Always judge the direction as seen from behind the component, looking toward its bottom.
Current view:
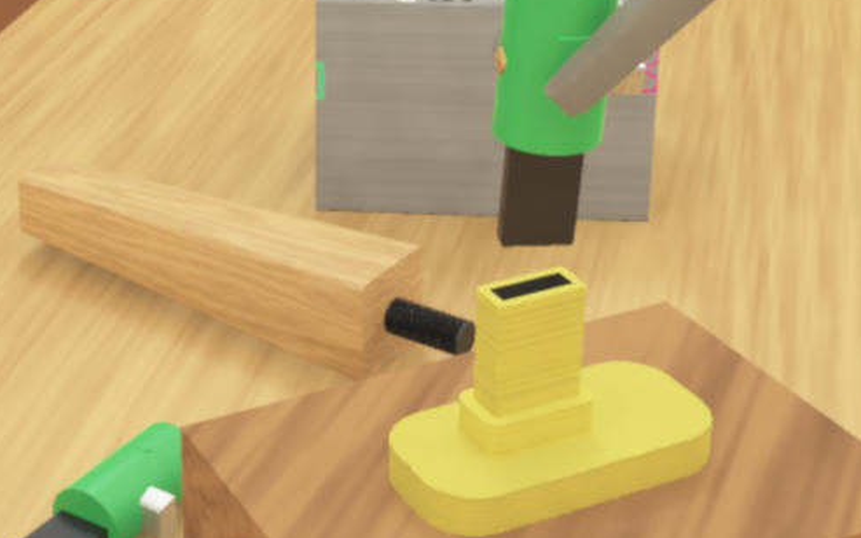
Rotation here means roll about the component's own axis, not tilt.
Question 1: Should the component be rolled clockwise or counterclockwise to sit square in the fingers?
Counterclockwise

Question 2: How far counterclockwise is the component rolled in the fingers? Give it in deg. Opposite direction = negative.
-10

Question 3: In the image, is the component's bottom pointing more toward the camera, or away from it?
Away
